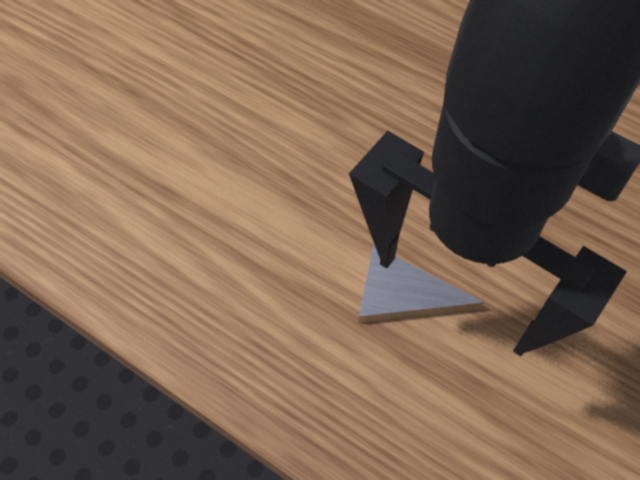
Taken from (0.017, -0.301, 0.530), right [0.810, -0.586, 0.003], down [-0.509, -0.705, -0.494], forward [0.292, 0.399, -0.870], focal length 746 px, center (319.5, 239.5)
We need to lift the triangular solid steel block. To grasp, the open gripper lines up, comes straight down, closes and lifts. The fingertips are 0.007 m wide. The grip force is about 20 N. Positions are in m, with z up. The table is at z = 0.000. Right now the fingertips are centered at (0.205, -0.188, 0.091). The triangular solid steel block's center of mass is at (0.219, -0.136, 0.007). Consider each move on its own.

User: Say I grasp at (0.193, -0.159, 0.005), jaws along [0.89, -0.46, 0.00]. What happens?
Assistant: The fingers miss it, and close on air.

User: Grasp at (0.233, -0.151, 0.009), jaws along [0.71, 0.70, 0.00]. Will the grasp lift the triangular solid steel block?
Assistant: Yes.

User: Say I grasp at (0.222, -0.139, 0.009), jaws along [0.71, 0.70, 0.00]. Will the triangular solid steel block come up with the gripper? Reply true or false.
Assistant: true
